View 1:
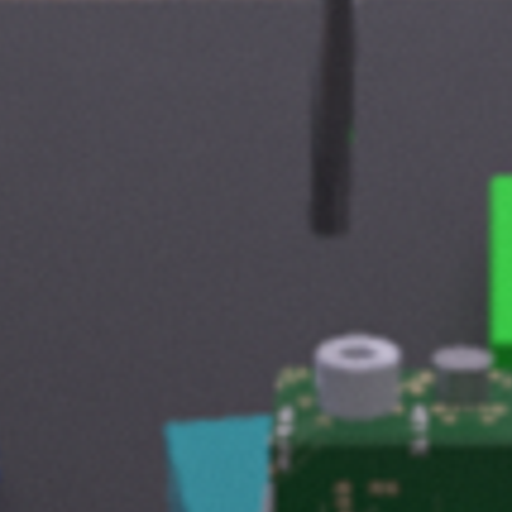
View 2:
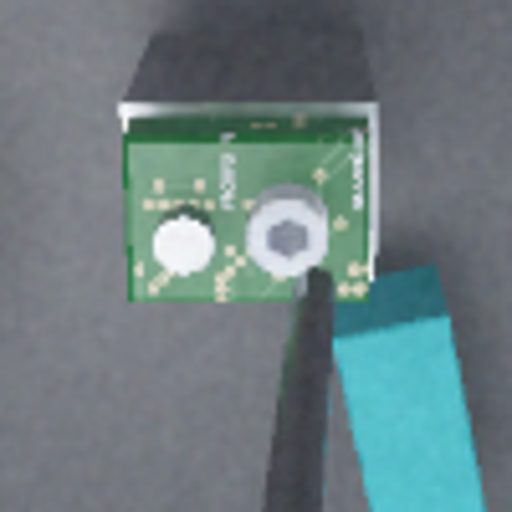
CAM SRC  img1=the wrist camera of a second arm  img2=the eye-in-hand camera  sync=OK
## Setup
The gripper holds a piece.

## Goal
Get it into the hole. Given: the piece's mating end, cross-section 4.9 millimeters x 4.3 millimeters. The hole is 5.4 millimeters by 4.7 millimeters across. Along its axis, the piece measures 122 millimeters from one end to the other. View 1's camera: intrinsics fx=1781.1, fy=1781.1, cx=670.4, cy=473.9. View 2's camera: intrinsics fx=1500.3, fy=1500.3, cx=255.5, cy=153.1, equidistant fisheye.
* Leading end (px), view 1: (329, 232)
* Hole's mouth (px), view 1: (357, 351)
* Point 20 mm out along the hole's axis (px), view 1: (355, 197)
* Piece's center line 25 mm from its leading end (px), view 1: (335, 25)
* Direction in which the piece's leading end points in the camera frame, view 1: [-0.11, 0.90, 0.43]
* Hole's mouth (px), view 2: (287, 238)
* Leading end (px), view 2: (315, 283)
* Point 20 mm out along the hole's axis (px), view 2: (286, 299)
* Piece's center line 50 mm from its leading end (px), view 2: (293, 495)
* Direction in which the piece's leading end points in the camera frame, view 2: [0.07, -0.27, 0.96]
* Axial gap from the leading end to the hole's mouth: 1.56 cm
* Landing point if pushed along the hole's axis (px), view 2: (313, 237)
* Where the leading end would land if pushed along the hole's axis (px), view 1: (331, 351)
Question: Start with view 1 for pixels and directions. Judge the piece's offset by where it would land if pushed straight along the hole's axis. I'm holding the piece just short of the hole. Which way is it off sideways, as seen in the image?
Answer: Left.
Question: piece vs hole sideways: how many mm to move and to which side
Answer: 3.2 mm, right
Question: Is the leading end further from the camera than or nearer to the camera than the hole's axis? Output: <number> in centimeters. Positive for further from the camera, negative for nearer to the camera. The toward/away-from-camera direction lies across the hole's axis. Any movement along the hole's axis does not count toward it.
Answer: -0.01
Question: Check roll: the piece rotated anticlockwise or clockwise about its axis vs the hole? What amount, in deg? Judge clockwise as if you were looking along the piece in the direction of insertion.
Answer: Unclear from this view: probably between 8.0° clockwise and 24.0° anticlockwise. I'd look again from closer, or from another side.
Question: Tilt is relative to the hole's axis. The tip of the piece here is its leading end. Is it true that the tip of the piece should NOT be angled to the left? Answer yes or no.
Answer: yes
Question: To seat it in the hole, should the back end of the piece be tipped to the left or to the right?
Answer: left
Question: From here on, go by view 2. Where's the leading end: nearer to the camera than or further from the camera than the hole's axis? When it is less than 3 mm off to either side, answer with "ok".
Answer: ok
